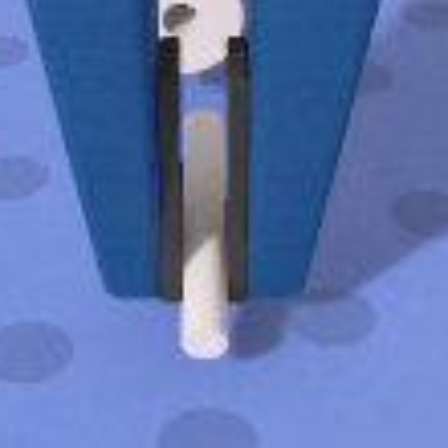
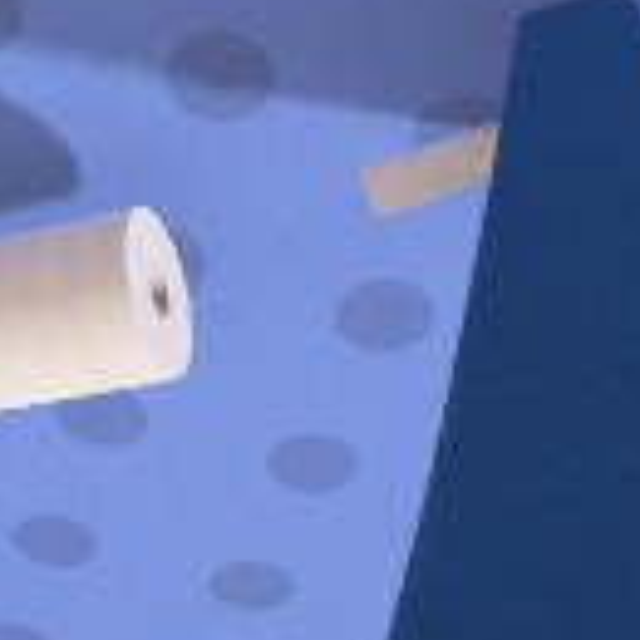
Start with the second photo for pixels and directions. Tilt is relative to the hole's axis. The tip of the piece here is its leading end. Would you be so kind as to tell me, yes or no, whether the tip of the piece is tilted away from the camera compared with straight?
No
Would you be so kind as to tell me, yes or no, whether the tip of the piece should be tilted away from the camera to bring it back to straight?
Yes
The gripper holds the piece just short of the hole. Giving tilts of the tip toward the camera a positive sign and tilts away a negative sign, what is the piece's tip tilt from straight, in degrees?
+6°
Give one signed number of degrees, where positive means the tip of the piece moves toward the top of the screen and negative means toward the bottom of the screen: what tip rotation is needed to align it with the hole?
5
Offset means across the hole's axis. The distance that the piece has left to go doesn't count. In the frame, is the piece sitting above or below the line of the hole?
Above
